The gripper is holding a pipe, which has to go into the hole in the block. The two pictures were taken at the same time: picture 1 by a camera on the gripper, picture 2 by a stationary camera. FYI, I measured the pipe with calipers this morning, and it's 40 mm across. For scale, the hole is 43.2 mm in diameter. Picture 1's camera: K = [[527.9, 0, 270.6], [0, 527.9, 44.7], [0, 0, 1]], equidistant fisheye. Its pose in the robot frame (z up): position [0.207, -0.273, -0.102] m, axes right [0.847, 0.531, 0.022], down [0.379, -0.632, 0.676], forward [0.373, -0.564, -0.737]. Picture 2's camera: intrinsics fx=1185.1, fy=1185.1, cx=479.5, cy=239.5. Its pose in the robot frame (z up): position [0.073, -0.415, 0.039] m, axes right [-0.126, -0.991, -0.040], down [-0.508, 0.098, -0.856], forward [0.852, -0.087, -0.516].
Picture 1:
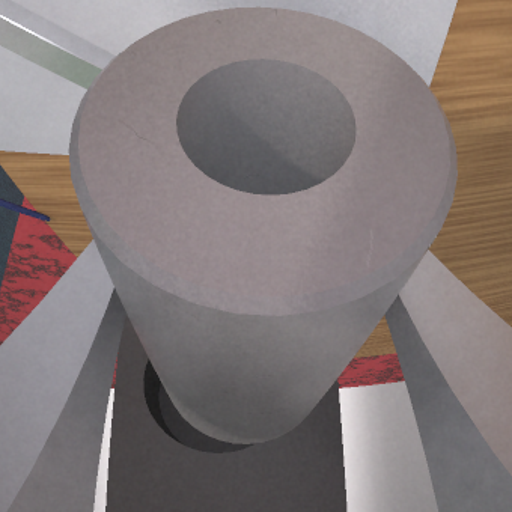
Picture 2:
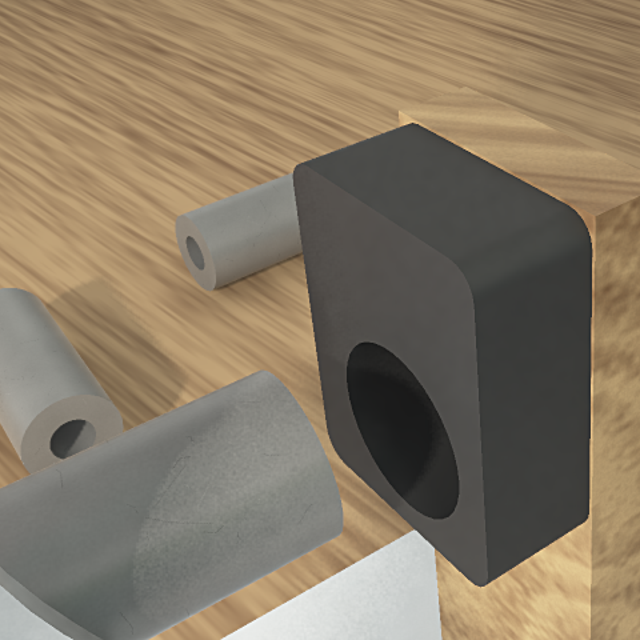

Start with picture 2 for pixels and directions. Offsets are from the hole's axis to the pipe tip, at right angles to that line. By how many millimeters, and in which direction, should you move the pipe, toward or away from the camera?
6 mm toward the camera

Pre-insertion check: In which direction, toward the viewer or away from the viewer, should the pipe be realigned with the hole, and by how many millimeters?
Toward the viewer, 6 mm

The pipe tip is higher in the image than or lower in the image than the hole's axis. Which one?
higher

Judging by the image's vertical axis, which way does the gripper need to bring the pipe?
Down

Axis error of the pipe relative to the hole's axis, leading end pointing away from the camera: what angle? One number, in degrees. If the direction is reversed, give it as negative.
-4

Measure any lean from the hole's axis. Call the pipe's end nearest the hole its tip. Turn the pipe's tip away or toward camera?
away
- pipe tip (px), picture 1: (243, 369)
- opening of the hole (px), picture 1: (217, 382)
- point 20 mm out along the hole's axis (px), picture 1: (211, 368)
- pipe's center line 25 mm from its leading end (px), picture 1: (246, 341)
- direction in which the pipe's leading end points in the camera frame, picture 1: [-0.07, 0.76, 0.65]
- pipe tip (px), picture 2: (296, 453)
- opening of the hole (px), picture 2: (400, 431)
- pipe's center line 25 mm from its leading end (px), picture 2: (190, 506)
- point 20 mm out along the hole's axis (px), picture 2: (323, 471)
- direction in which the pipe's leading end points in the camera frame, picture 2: [0.81, -0.36, 0.46]
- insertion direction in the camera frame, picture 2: [0.78, -0.35, 0.52]
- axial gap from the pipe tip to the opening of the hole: 22 mm
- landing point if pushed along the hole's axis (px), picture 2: (378, 411)
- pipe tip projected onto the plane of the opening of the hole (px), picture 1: (246, 384)
